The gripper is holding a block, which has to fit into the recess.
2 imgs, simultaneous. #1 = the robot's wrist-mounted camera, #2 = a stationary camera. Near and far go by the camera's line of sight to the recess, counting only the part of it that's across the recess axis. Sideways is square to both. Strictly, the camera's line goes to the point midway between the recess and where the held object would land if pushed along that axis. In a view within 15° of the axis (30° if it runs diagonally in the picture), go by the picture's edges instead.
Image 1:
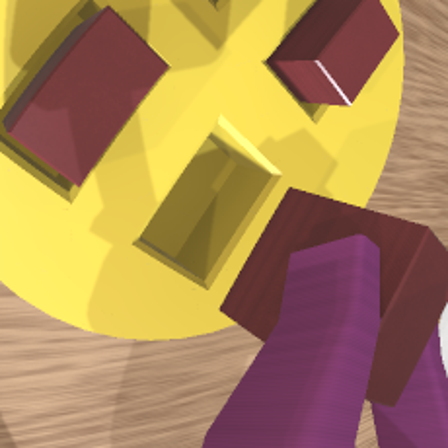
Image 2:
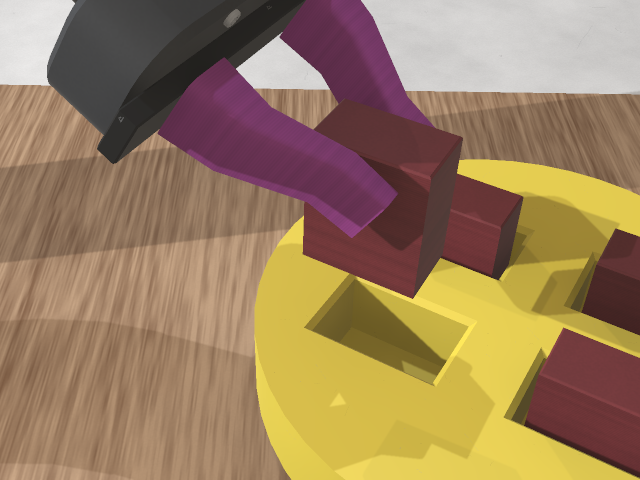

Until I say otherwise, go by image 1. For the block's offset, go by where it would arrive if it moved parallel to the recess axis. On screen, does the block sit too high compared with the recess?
No

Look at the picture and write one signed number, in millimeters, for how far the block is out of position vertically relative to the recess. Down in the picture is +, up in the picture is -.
+6.4 mm

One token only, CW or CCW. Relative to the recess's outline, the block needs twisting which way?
CW

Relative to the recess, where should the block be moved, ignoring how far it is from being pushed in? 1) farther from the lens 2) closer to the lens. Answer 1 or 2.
2

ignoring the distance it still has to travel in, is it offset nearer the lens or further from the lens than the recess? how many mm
further from the lens, 6.5 mm
